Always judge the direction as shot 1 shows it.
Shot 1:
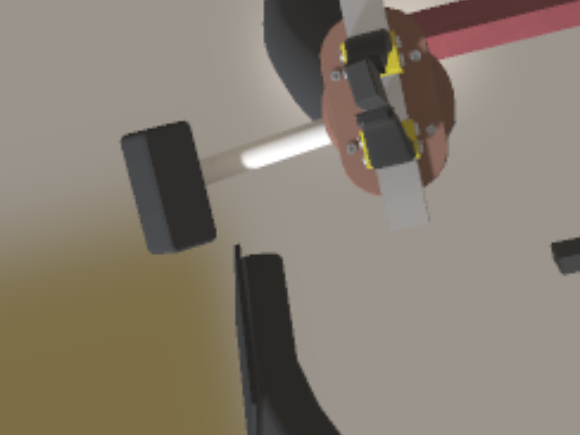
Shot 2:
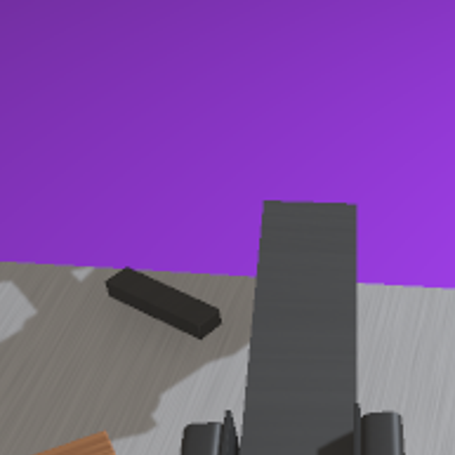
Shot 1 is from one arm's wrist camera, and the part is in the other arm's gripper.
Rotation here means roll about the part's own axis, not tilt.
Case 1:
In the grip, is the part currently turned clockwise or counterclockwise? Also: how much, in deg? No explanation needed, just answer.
Counterclockwise, 5.8 deg
